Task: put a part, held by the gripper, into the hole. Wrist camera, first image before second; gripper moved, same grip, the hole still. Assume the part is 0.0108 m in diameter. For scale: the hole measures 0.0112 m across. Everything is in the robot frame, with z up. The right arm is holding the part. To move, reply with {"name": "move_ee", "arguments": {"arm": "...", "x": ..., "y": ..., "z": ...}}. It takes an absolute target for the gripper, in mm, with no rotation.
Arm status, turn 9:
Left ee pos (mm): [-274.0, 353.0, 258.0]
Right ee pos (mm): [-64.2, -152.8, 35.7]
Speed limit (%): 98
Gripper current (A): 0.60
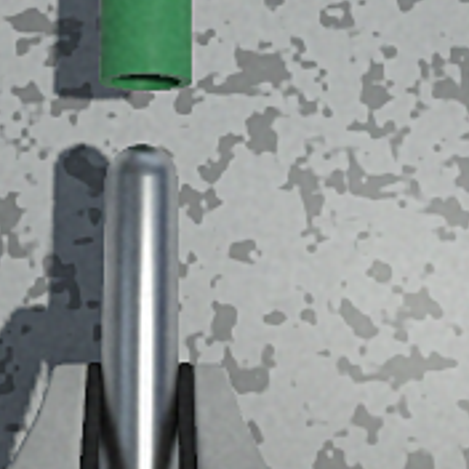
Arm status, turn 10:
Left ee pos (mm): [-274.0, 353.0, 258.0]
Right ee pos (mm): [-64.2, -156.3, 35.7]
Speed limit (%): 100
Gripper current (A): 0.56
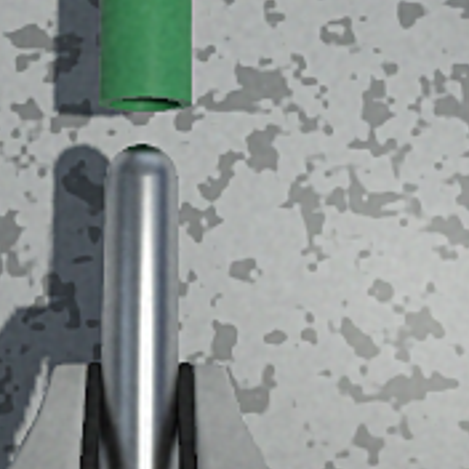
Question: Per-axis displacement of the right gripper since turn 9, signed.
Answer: [0.0, -3.5, 0.0]
